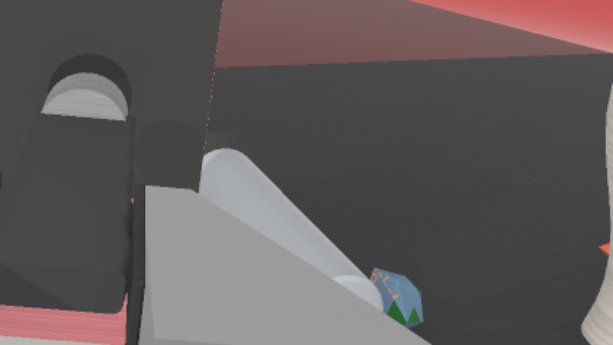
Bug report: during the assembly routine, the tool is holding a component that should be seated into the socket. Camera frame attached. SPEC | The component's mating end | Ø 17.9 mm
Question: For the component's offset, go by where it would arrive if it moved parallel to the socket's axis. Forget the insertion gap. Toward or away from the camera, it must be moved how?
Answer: Away from the camera
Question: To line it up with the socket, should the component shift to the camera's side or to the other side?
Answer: the other side
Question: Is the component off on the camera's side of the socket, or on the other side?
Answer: the camera's side
